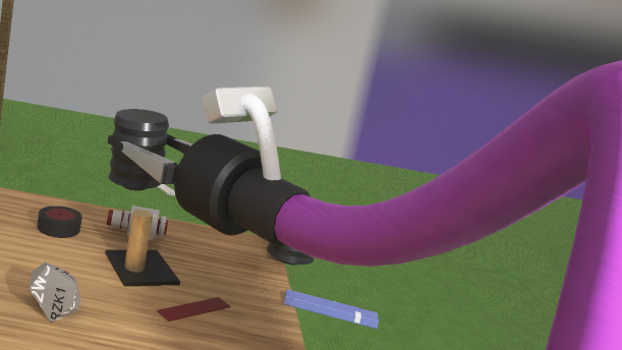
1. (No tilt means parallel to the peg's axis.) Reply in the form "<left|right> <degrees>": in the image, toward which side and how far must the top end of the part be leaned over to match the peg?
right 3
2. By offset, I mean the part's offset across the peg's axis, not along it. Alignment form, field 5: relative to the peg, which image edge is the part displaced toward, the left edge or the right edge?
Left edge
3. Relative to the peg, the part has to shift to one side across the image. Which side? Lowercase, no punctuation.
right
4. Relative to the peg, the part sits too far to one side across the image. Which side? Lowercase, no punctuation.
left
